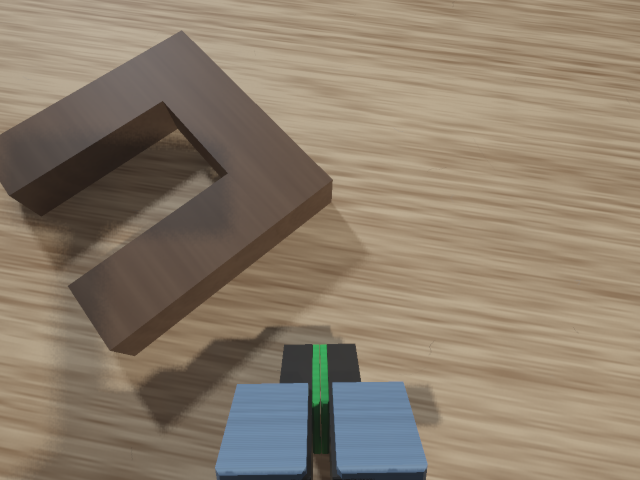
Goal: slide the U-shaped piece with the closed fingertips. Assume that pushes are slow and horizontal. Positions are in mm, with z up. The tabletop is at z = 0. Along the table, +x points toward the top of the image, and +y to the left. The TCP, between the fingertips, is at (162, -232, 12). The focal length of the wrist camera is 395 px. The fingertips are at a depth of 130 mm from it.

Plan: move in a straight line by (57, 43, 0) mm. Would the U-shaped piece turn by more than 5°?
No.

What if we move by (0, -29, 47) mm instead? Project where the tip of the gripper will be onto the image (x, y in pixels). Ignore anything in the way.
(453, 353)

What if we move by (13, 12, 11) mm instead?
(282, 320)
